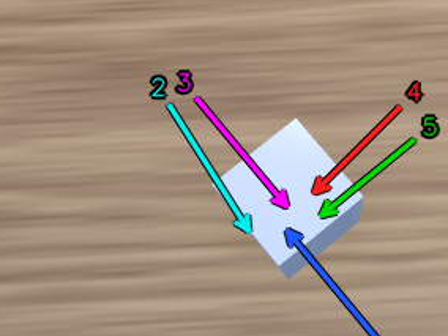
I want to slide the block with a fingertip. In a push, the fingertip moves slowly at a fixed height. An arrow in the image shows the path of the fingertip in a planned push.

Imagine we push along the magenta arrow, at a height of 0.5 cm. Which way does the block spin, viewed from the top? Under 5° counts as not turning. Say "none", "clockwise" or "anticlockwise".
none
